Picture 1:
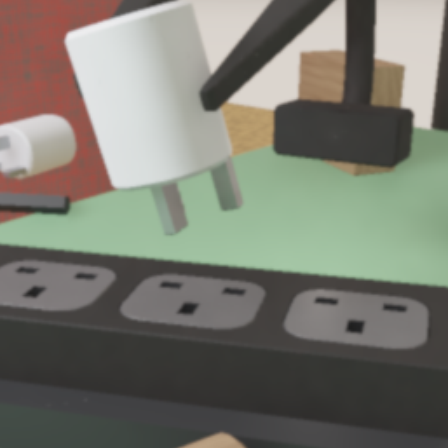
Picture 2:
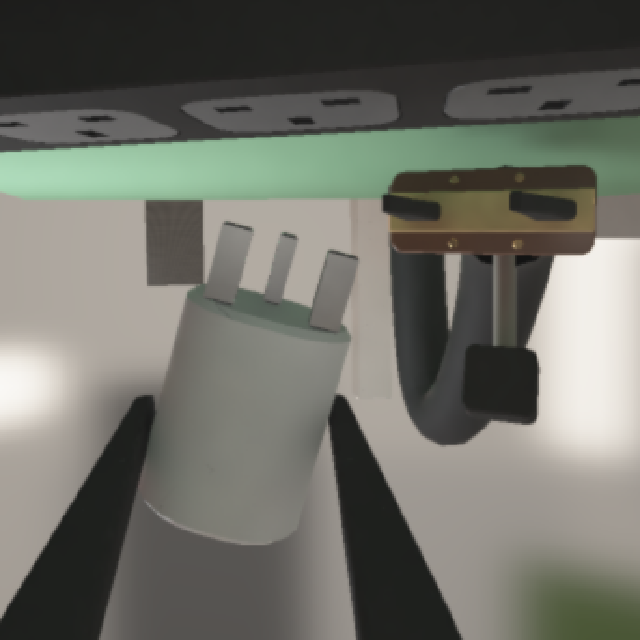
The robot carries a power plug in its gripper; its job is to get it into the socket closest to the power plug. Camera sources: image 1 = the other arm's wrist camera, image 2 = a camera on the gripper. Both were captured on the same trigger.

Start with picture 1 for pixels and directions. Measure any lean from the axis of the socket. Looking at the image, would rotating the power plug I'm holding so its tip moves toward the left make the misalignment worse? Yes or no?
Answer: No

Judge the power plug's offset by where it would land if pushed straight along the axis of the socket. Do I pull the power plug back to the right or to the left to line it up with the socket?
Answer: right

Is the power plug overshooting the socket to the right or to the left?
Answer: left

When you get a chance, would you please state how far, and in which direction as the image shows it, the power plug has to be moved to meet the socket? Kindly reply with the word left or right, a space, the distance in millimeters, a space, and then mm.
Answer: right 1 mm

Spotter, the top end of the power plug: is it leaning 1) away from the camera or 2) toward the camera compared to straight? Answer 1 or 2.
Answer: 1
